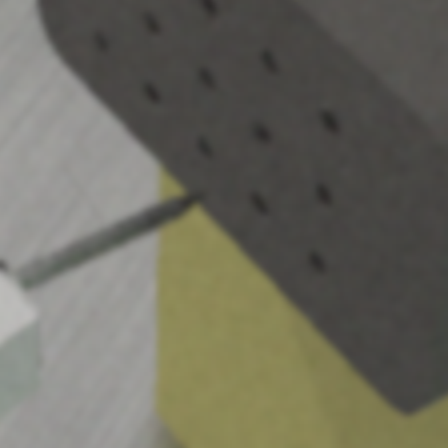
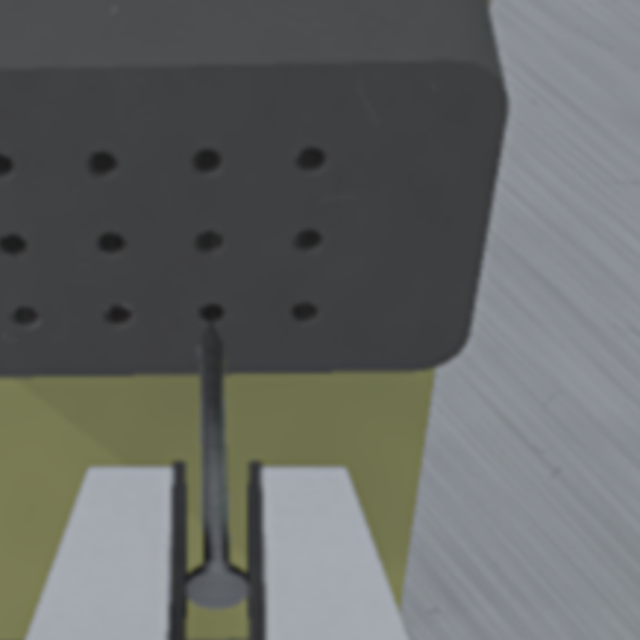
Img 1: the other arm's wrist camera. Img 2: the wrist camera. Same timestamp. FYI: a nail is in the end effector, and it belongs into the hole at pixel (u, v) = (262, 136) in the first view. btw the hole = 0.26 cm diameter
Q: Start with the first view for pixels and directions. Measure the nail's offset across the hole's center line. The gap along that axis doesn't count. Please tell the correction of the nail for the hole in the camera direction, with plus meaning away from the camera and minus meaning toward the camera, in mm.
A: -3 mm

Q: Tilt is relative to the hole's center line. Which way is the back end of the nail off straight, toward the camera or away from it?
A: Toward the camera, by 2°.

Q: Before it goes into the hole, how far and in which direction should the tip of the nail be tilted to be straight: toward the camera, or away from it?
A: 2° toward the camera

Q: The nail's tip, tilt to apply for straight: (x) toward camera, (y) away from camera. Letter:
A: x

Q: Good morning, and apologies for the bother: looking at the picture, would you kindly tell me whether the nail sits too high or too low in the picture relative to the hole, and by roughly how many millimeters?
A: Too low, by 3 mm

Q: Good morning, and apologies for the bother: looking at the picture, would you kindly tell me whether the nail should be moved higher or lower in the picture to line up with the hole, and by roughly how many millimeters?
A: Higher, by 3 mm

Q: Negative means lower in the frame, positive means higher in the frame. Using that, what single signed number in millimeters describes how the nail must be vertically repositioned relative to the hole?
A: +3 mm
